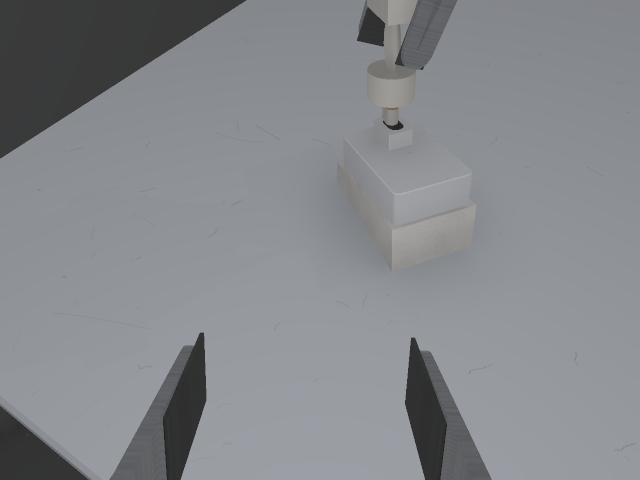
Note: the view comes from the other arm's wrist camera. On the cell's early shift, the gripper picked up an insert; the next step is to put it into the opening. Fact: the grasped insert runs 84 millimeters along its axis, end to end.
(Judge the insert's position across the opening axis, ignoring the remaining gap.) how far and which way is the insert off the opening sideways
2 mm left

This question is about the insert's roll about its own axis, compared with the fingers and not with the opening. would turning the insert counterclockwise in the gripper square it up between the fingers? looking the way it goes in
yes

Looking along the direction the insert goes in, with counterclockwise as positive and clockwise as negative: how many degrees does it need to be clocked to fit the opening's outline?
7.9°

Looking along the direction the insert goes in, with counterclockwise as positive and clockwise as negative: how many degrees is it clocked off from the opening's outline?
-7.9°

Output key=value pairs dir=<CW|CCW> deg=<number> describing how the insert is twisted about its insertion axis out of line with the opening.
dir=CW deg=7.9
